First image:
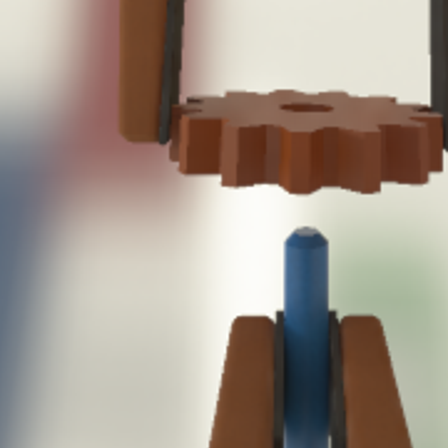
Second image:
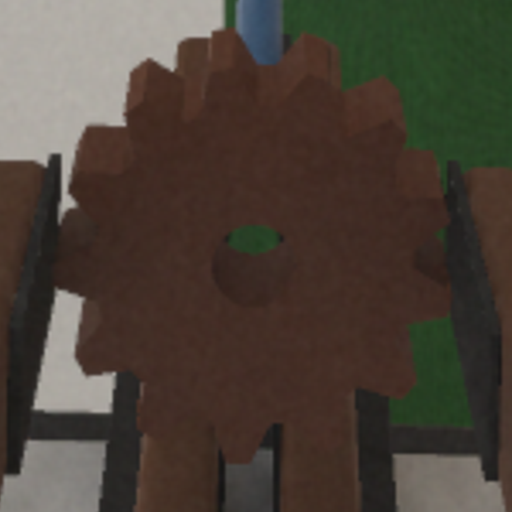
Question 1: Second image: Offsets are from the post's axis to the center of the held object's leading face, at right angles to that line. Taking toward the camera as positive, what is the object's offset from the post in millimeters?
3.9 mm

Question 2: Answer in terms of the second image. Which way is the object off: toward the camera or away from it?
Toward the camera, 3.9 mm.

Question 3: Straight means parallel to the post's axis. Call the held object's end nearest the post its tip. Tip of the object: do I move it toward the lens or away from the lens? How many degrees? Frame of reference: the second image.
Toward the lens, 2°

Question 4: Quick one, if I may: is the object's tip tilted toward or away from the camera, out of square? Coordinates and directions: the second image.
Away
